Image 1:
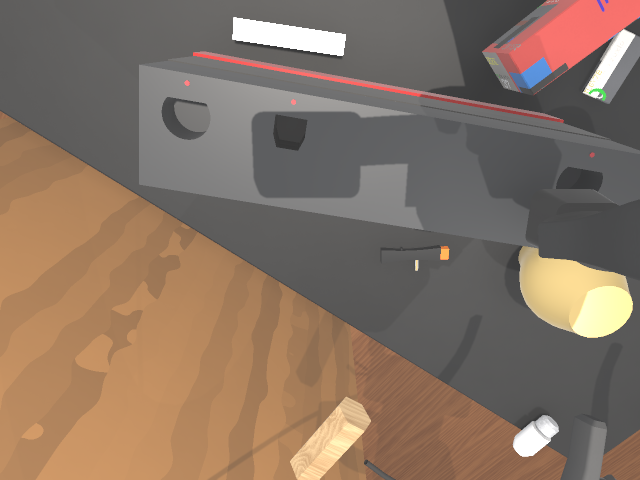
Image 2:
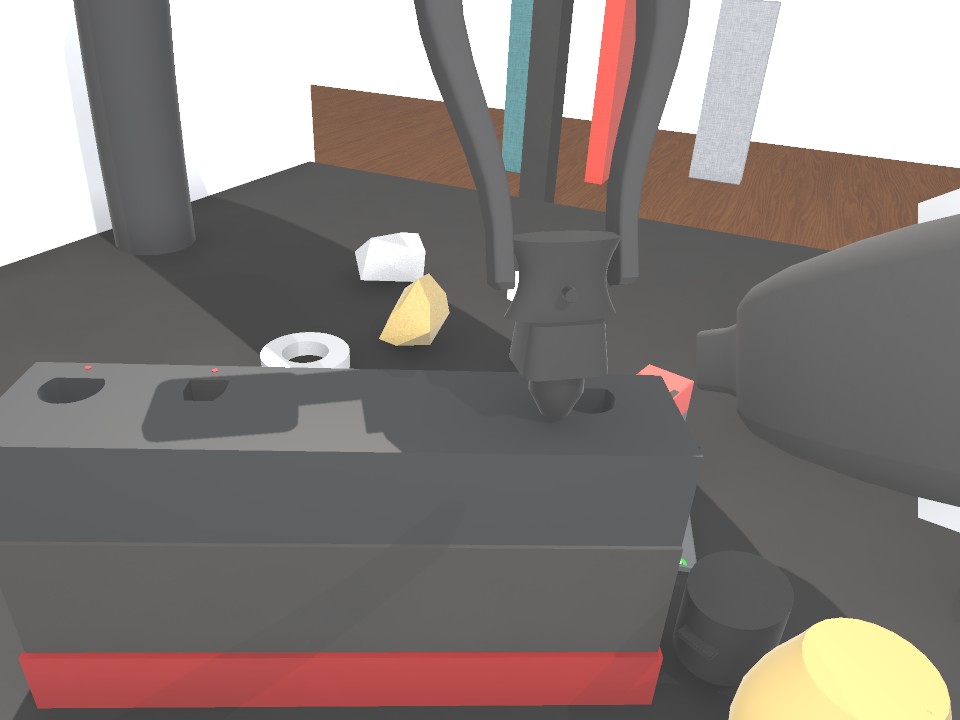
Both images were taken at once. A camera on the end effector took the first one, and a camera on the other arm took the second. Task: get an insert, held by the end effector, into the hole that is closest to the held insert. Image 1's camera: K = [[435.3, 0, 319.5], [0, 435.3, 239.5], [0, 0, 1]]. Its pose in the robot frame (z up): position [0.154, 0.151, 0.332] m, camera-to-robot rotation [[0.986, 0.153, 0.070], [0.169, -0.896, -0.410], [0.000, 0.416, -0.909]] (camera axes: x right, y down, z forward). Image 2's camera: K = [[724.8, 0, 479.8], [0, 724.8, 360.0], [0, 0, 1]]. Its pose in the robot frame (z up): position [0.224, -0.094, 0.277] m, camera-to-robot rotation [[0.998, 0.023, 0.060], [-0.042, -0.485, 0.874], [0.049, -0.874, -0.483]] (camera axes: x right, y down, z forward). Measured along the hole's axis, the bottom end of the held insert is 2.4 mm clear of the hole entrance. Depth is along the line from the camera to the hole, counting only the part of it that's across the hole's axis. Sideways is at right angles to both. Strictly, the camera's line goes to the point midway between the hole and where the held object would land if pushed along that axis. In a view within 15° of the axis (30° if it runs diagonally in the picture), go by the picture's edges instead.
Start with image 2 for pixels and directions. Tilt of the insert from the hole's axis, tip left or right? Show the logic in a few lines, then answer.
Tip at [554, 411]
50 mm back along its center line: [564, 260]
If it were straight, that would be at [571, 266]
The difference has a component of 8.6 px left
At about 3.43 px/mm, that's 8.6 / 3.43 = 2.5 mm
Its tail end leans asin(2.5 / 50) = 3° that way, so its tip points right
Final answer: Right
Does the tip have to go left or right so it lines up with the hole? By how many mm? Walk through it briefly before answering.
Tip at [554, 411], hole at [586, 397]
Gap along the axis ≈ 2.4 mm
Pushed straight in, it lands at [553, 417]
Its miss has a component of 30.1 px left
Scale that way ≈ 3.03 px/mm
Offset = 30.1 / 3.03 = 9.9 mm
Final answer: 9.9 mm right
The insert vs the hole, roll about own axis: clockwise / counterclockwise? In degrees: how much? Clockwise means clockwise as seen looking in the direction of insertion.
10 degrees counterclockwise
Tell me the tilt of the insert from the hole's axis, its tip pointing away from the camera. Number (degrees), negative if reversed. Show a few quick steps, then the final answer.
If it were straight, the insert would be seen about 58° from end-on
It's seen about 63° from end-on
Its tail end leans 63 - 58 = 5° farther from the camera, so its tip points closer to the camera
Final answer: -5
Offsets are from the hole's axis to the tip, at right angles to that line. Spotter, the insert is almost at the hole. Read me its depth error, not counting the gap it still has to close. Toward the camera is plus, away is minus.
+15.4 mm
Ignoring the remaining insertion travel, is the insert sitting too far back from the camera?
No.
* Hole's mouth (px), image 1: [579, 183]
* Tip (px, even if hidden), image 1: [542, 207]
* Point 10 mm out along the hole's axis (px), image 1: [592, 190]
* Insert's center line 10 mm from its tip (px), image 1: [553, 213]
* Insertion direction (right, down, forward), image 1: [0.00, -0.42, 0.91]
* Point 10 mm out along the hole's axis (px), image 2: [590, 372]
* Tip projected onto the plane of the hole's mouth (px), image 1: [539, 205]
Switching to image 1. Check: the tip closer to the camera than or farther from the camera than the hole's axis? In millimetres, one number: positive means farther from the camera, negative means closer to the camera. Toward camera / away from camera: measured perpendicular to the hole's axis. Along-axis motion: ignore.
-7.7
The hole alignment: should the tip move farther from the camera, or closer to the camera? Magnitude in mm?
7.7 mm farther
